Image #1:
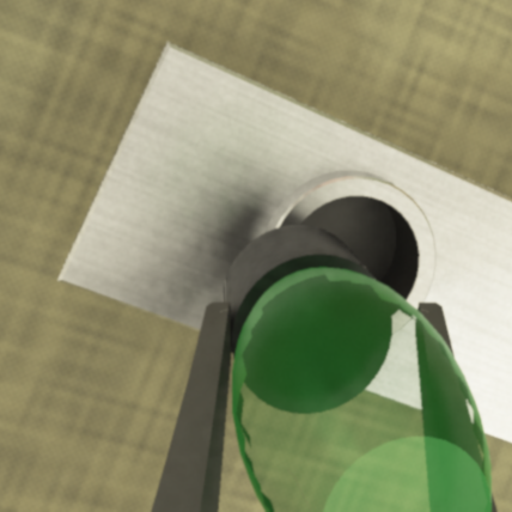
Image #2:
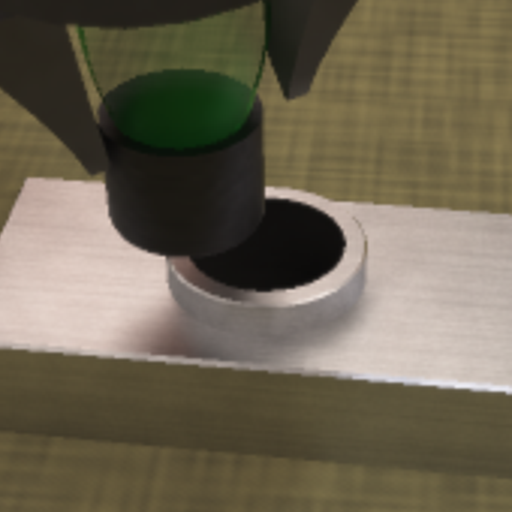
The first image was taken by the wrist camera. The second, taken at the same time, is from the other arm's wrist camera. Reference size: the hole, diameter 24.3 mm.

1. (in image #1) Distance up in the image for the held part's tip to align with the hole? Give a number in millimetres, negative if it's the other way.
1.1
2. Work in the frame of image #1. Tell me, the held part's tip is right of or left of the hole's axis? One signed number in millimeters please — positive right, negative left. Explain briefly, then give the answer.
Tip at [293, 292], hole at [353, 264]
Gap along the axis ≈ 8.2 mm
Pushed straight in, it lands at [284, 275]
Its miss has a component of 69.1 px left
Scale that way ≈ 5.7 px/mm
Offset = 69.1 / 5.7 = 12.1 mm
=> -12.1
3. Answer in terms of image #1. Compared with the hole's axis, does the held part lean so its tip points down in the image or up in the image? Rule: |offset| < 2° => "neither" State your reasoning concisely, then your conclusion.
Tip at [293, 292]
50 mm back along its center line: [389, 487]
If it were straight, that would be at [389, 483]
The difference has a component of 4.0 px down in the image
At about 10.43 px/mm, that's 4.0 / 10.43 = 0.4 mm
Its rear end leans asin(0.4 / 50) = 0° that way
=> neither
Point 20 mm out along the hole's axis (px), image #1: [388, 306]
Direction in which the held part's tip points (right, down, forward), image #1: [-0.22, -0.08, 0.97]
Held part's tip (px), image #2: [187, 213]
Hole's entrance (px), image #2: [266, 242]
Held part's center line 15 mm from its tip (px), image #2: [180, 118]
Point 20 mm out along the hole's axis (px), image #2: [263, 122]
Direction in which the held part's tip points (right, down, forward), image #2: [-0.01, 0.64, 0.77]
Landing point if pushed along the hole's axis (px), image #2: [190, 261]
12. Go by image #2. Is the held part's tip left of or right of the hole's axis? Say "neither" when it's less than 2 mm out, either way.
Left
